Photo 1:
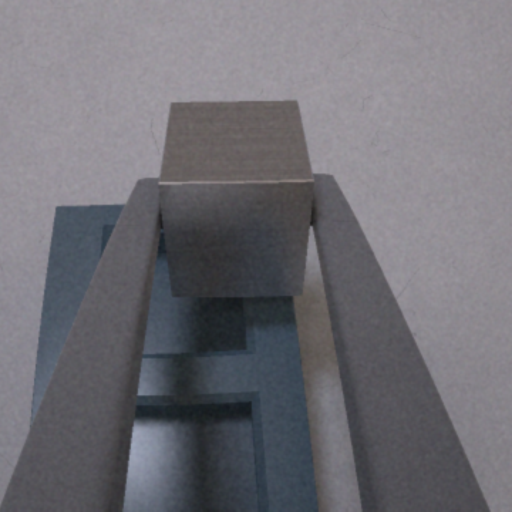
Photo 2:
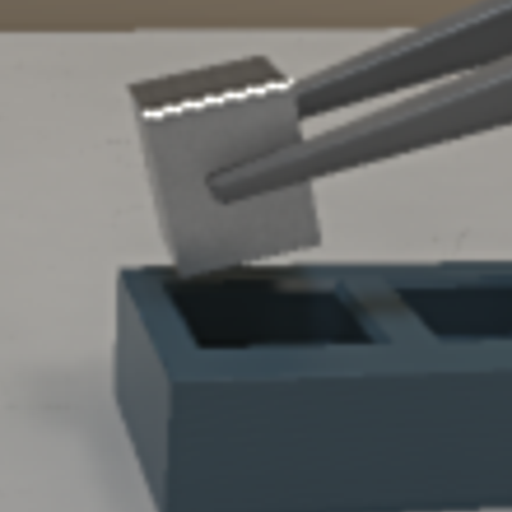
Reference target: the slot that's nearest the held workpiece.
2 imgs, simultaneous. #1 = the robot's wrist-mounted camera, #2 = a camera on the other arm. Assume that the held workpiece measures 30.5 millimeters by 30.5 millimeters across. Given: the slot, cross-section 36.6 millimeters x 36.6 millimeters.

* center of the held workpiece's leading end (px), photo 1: [236, 251]
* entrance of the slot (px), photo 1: [173, 286]
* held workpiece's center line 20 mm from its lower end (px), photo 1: [235, 191]
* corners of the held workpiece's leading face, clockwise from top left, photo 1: [179, 212], [291, 210], [302, 296], [172, 298]
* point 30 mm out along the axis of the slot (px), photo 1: [159, 226]
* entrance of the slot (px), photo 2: [272, 311]
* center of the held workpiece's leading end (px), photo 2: [239, 240]
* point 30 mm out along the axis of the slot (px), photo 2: [281, 172]
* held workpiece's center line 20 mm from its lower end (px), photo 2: [221, 152]
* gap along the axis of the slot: 10.2 mm
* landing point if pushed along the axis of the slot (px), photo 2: [236, 285]
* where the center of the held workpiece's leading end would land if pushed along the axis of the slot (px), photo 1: [236, 270]
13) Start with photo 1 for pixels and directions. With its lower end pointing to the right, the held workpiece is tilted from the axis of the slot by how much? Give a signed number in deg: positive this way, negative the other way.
-2
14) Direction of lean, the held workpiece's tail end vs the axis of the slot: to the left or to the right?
right
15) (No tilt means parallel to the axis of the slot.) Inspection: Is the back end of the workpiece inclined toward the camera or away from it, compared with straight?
The back end is inclined 14° away from the camera.
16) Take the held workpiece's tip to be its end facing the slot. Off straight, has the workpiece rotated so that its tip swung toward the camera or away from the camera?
Toward the camera
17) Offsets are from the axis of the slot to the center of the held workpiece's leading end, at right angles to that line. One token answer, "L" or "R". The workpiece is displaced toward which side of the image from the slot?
R
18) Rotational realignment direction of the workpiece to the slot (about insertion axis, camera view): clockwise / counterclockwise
counterclockwise
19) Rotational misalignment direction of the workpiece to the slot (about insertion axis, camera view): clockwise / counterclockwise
clockwise
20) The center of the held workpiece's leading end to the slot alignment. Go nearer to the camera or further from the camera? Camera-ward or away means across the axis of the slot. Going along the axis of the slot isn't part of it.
nearer
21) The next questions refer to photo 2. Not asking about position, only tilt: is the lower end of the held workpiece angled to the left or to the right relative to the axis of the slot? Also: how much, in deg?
14° right
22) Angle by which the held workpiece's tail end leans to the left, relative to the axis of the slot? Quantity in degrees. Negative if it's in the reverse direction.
14
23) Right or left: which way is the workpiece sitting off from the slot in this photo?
left
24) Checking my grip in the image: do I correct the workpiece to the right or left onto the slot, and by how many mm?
Right, 7.9 mm
